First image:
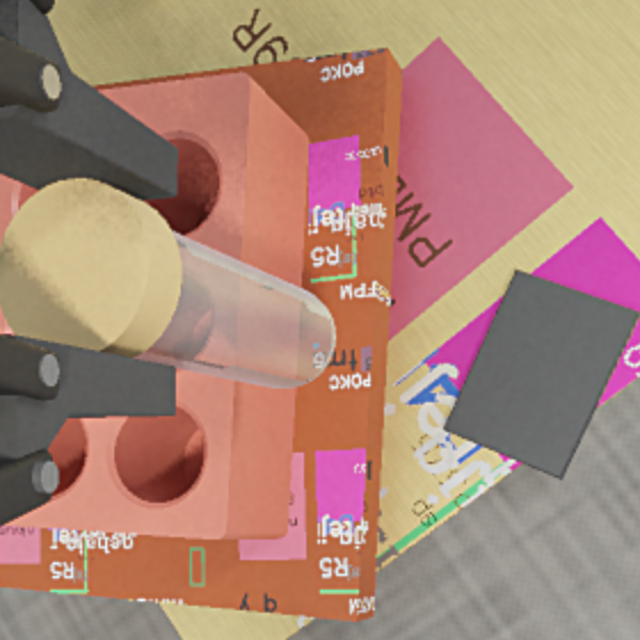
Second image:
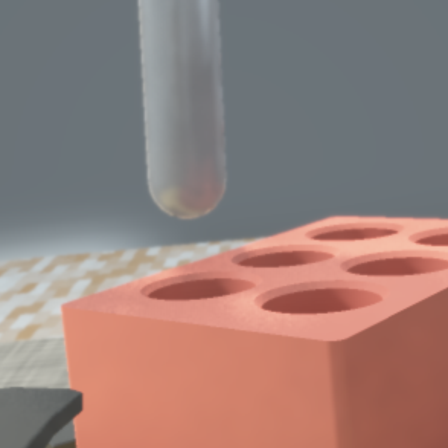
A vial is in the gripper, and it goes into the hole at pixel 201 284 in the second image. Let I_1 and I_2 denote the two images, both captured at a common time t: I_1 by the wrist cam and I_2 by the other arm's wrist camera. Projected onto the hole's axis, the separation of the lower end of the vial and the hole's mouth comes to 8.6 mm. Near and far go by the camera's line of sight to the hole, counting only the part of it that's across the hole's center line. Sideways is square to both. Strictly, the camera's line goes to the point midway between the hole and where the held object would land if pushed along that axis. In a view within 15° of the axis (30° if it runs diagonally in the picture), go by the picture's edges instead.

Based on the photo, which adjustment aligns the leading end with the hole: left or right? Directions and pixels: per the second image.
right

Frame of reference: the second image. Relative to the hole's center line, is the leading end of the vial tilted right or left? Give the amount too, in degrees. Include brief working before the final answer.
Leading end at (189, 217)
50 mm back along its center line: (181, 62)
If it were straight, that would be at (173, 63)
The difference has a component of 7.7 px right
At about 3.11 px/mm, that's 7.7 / 3.11 = 2.5 mm
Its back end leans asin(2.5 / 50) = 3° that way, so its leading end points left
Answer: left, 3°

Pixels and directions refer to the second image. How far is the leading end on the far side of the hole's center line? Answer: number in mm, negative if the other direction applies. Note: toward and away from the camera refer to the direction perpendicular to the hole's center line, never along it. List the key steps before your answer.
The second image: leading end at (189, 217), hole at (201, 284)
The first image: leading end at (301, 343), hole at (170, 187)
Let g be the gap along the axis, d the offset away from the second image's camera, and s the offset to the right in the second image
s ≈ -1.6 mm
In the second image it looks 22.1 mm out along the axis: 0.98 g + 0.22 d = 22.1
In the first image it looks -49.5 mm out along the axis: 0.5 g - 0.84 d + 0.22 s = -49.5
Solving: g = 8.3 mm, d = 63.5 mm
Answer: +63.5
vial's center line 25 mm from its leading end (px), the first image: (265, 331)
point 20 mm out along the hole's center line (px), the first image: (138, 166)
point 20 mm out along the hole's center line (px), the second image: (193, 209)
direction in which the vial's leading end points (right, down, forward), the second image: [0.05, 0.99, 0.09]
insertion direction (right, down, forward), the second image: [0.09, 0.99, 0.11]
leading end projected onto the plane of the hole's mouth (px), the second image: (191, 243)
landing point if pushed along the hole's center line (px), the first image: (311, 348)
